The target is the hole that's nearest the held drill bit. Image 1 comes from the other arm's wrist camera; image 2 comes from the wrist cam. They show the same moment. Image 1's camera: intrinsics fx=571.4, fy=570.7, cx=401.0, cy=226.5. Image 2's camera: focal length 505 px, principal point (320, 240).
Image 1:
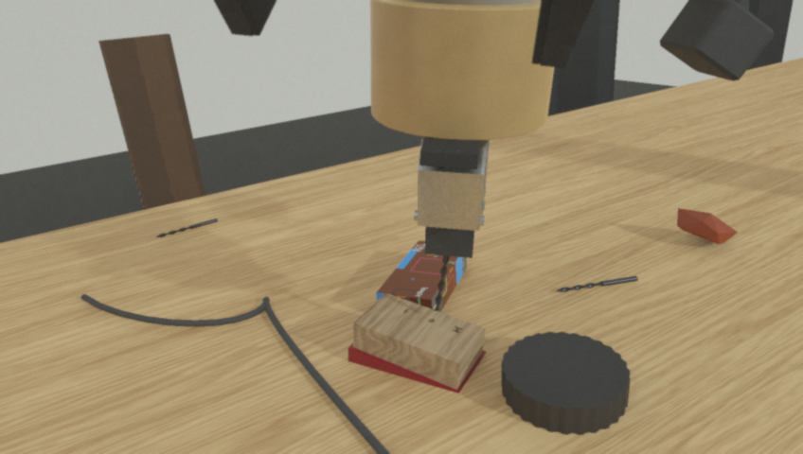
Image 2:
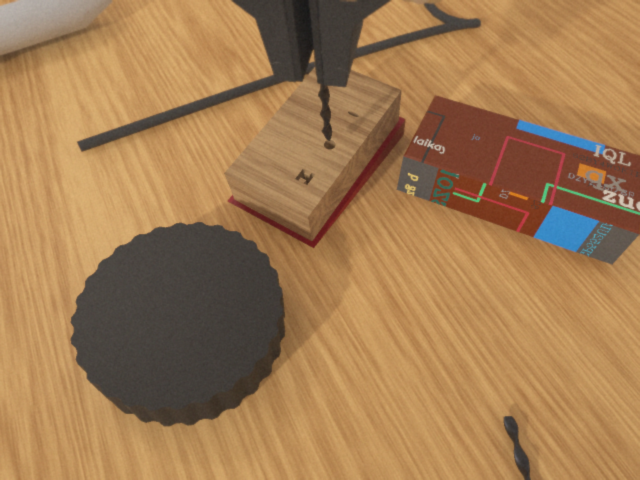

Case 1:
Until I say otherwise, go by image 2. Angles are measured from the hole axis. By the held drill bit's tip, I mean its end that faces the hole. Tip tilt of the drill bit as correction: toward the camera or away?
As correction, the tip should be tilted 4° toward the camera.
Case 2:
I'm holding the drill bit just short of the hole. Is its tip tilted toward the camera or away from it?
Away from the camera.
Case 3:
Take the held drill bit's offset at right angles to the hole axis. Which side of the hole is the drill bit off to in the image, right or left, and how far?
Left, 0.6 mm
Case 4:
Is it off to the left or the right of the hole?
left
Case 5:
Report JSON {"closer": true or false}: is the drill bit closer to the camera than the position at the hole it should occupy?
{"closer": true}
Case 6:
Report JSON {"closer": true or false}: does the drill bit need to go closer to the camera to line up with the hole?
{"closer": false}
